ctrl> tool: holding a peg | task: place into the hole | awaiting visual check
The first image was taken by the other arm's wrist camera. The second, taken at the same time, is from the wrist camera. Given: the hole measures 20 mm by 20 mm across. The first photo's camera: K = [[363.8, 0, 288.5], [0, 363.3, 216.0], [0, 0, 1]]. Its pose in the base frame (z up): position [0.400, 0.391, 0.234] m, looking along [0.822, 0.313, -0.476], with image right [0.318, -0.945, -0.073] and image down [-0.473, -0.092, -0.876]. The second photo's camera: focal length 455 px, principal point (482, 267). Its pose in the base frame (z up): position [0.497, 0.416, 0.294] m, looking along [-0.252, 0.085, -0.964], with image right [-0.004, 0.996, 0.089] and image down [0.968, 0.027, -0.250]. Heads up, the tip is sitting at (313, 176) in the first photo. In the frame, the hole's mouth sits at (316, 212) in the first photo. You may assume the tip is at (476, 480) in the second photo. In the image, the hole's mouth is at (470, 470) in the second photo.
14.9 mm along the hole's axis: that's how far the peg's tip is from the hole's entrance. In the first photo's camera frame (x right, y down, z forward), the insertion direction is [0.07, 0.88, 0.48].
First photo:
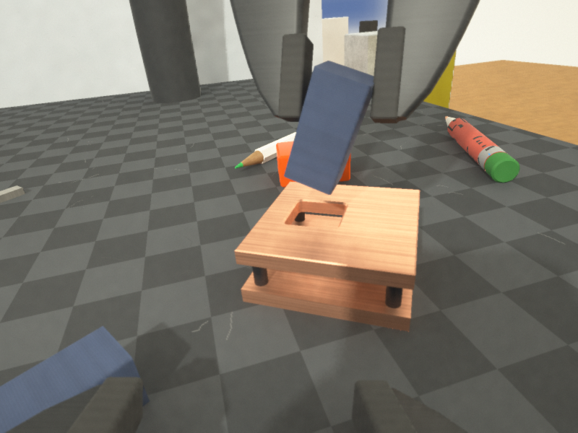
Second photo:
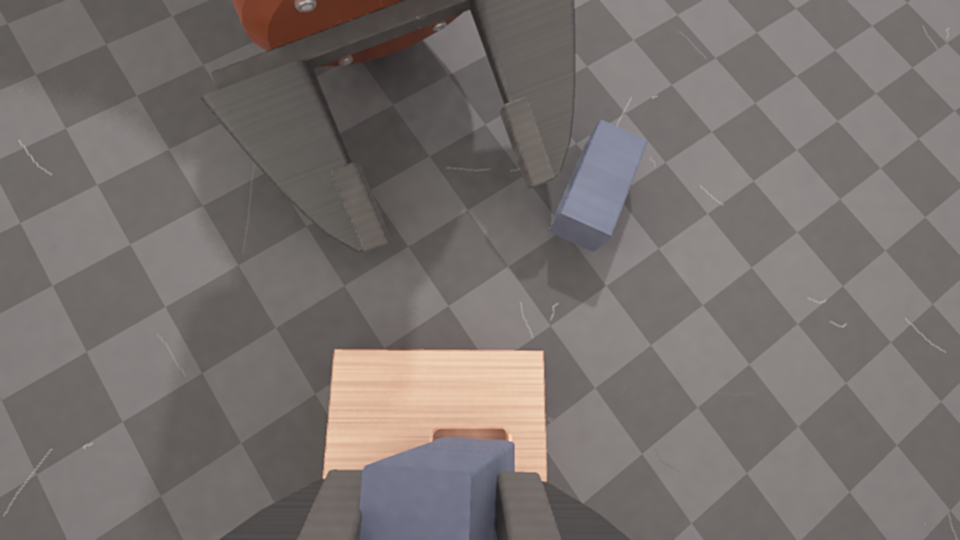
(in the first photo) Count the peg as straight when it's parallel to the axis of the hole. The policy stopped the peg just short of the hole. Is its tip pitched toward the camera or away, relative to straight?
Its tip is pitched away from the camera.

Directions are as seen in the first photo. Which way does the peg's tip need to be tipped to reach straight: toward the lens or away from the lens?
Toward the lens, by 5°.

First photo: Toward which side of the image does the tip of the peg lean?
Left

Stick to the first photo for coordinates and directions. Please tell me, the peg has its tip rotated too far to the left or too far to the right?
Too far to the left.
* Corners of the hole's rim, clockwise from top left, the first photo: (298, 199), (347, 203), (336, 228), (282, 223)
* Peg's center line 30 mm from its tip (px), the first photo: (340, 94)
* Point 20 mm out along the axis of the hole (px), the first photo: (314, 162)
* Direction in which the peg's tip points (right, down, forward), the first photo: [-0.25, 0.80, 0.54]
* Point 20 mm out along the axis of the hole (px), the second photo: (476, 487)
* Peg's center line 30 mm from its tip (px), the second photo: (428, 518)
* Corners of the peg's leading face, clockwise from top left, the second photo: (440, 436), (515, 441), (514, 528), (437, 519)
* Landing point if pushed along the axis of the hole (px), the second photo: (471, 468)
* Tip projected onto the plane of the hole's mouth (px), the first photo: (315, 213)
